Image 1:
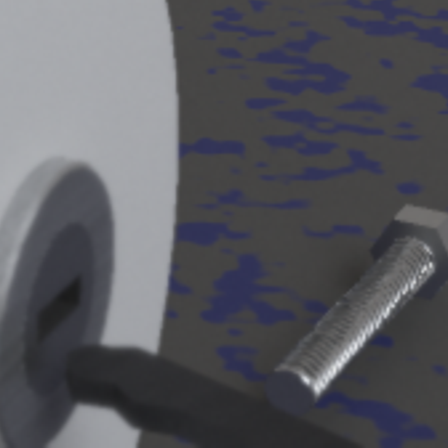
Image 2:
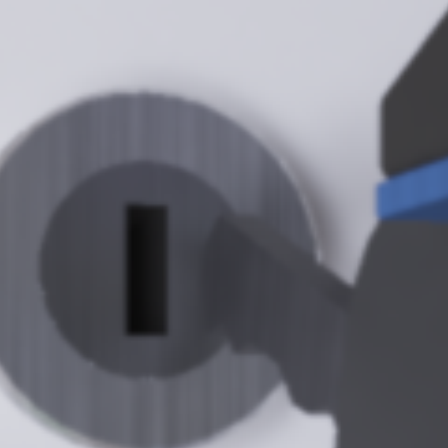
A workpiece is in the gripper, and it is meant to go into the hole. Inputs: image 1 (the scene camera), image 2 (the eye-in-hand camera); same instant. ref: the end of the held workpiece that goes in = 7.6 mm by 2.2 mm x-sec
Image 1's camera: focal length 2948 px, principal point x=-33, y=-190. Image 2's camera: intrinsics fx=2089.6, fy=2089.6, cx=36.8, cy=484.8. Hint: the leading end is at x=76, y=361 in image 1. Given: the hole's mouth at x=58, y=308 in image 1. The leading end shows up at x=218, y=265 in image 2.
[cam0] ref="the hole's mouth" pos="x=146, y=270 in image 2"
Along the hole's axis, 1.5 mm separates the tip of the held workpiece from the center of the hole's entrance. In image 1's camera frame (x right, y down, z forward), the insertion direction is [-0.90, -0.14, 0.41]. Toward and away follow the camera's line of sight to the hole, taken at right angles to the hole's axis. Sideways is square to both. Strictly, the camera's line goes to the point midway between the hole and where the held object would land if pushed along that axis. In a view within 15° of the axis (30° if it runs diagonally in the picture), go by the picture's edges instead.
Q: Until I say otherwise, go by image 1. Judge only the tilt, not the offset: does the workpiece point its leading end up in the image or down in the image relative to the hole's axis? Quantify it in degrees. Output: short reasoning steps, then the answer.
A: Leading end at x=76, y=361
10 mm back along its center line: x=174, y=406
If it were straight, that would be at x=197, y=389
The difference has a component of 21.1 px down in the image
At about 13.46 px/mm, that's 21.1 / 13.46 = 1.6 mm
Its tail end leans asin(1.6 / 10) = 9° that way, so its leading end points up in the image
So: Up, 9 degrees
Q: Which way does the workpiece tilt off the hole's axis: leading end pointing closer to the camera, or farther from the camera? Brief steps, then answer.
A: If it were straight, the workpiece would be seen about 70° from end-on
It's seen about 53° from end-on
Its tail end leans 70 - 53 = 17° closer to the camera, so its leading end points farther from the camera
So: Farther
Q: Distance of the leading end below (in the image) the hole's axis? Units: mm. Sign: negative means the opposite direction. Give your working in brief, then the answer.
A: Leading end at x=76, y=361, hole at x=58, y=308
Gap along the axis ≈ 1.5 mm
Pushed straight in, it lands at x=58, y=357
Its miss has a component of 47.6 px down in the image
Scale that way ≈ 13.11 px/mm
Offset = 47.6 / 13.11 = 3.6 mm
So: 3.6
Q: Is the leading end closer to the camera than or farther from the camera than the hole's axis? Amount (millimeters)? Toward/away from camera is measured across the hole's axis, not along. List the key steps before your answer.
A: Image 1: leading end at x=76, y=361, hole at x=58, y=308
Image 2: leading end at x=218, y=265, hole at x=146, y=270
Let g be the gap along the axis, d the offset away from image 1's camera, and s the offset downward in image 1
s ≈ 3.6 mm
In image 1 it looks 2.2 mm out along the axis: 0.93 g + 0.36 d = 2.2
In image 2 it looks 4.1 mm out along the axis: 0.26 g + 0.79 d + 0.56 s = 4.1
Solving: g = 1.5 mm, d = 2.1 mm
So: Farther, 2.1 mm
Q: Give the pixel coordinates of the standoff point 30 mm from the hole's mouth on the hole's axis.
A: x=437, y=393
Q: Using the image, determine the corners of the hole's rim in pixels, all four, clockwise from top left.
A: x=37, y=313, x=80, y=272, x=79, y=305, x=36, y=346
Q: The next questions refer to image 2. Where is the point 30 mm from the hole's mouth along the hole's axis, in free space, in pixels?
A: x=293, y=197
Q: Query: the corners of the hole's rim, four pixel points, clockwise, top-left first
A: x=124, y=204, x=168, y=205, x=168, y=336, x=124, y=336
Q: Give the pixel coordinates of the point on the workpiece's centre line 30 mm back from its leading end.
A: x=377, y=403
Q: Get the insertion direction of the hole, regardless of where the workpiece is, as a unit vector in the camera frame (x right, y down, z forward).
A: [-0.18, 0.02, 0.98]
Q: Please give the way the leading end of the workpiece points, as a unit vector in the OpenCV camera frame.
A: [-0.17, -0.32, 0.93]
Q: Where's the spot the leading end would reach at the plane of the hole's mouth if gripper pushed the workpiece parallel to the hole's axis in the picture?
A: x=212, y=268
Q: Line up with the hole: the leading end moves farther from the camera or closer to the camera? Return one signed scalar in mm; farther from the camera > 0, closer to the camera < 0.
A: -3.9
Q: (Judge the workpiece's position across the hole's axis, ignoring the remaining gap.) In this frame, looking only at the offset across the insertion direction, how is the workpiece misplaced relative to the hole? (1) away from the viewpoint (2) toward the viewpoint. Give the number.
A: 1
